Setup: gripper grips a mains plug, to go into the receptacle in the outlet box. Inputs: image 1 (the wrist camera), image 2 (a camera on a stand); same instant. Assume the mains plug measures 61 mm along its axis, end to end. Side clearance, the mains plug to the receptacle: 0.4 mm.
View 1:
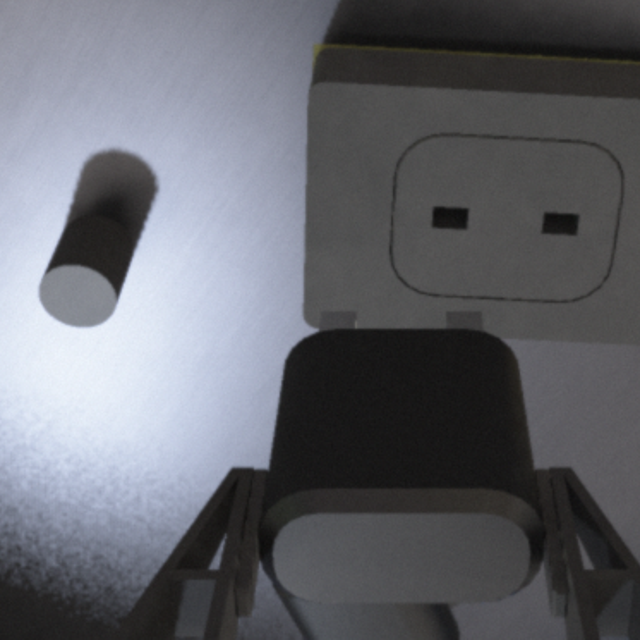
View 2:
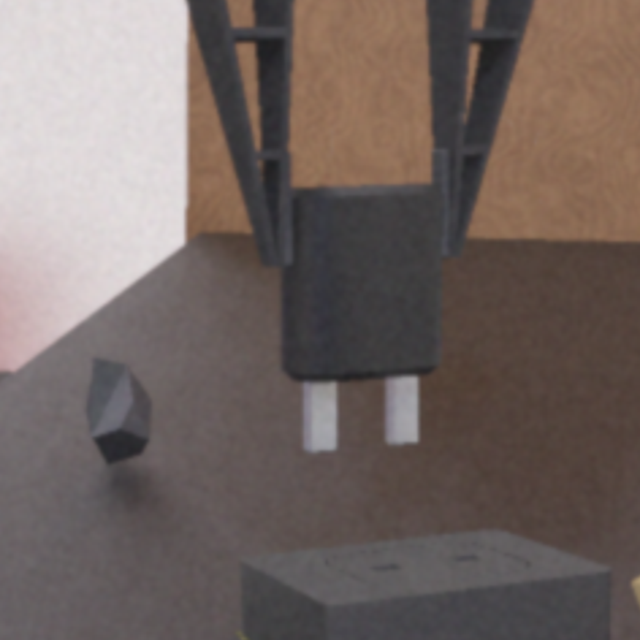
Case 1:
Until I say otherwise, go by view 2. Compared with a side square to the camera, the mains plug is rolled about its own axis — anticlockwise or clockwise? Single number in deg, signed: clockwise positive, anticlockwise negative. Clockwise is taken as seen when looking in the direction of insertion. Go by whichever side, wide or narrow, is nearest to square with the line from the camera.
-30

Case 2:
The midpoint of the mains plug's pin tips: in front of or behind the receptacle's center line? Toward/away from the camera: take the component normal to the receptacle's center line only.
in front

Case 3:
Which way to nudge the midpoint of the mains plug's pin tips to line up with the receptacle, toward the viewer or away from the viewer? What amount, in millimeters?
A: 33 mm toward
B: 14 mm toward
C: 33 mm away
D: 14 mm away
D

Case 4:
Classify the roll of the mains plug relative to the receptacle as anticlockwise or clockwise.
anticlockwise
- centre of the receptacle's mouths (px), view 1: [505, 221]
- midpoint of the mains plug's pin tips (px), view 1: [401, 320]
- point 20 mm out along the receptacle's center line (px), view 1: [512, 270]
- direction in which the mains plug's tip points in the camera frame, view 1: [0.00, -0.46, 0.89]
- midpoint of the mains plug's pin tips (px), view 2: [361, 447]
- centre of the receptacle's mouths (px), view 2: [426, 563]
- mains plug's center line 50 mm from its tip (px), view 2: [361, 232]
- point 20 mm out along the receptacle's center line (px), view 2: [426, 483]
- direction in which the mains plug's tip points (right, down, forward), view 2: [0.03, 0.98, 0.21]
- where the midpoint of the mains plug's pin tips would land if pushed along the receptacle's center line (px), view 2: [361, 575]
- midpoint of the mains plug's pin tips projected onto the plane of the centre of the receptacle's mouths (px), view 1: [402, 237]
